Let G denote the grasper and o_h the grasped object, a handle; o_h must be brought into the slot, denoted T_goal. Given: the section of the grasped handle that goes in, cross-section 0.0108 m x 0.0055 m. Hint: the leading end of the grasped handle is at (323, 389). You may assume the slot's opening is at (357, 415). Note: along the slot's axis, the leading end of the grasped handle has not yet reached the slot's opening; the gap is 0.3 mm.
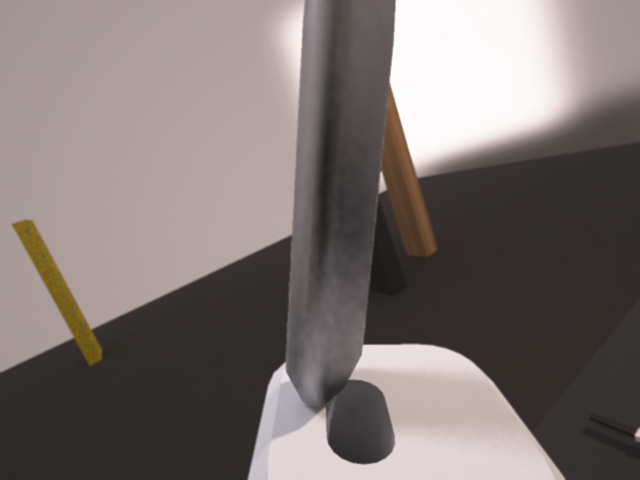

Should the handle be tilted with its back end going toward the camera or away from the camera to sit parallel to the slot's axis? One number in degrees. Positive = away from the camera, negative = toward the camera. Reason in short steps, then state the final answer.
Leading end at (323, 389)
30 mm back along its center line: (344, 119)
If it were straight, that would be at (318, 118)
The difference has a component of 0.2 px away from the camera
At about 0.89 px/mm, that's 0.2 / 0.89 = 0.2 mm
Its back end leans asin(0.2 / 30) = 0° that way
Answer: 0
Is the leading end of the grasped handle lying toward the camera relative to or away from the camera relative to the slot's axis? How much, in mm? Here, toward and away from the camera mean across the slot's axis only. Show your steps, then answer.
Leading end at (323, 389), slot at (357, 415)
Gap along the axis ≈ 0.3 mm
Pushed straight in, it lands at (323, 392)
Its miss has a component of 22.5 px away from the camera
Scale that way ≈ 6.23 px/mm
Offset = 22.5 / 6.23 = 3.6 mm
Answer: away, 3.6 mm
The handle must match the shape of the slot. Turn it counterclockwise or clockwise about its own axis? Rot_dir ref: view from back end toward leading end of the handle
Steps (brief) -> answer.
Across its leading end, its midline runs from (312, 383) to (335, 396)
Matched to the slot, that would run from (309, 388) to (337, 390)
So it's rolled about 38° clockwise
Answer: counterclockwise
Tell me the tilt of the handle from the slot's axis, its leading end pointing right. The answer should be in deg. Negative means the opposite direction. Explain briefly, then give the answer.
Leading end at (323, 389)
30 mm back along its center line: (344, 119)
If it were straight, that would be at (318, 118)
The difference has a component of 25.9 px right
At about 10.35 px/mm, that's 25.9 / 10.35 = 2.5 mm
Its back end leans asin(2.5 / 30) = 5° that way, so its leading end points left
Answer: -5
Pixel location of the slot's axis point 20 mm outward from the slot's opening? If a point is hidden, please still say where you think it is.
(358, 230)
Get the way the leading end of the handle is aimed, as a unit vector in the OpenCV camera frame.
[-0.06, 0.97, 0.23]
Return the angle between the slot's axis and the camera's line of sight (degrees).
50°
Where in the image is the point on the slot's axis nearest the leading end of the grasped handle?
(357, 412)
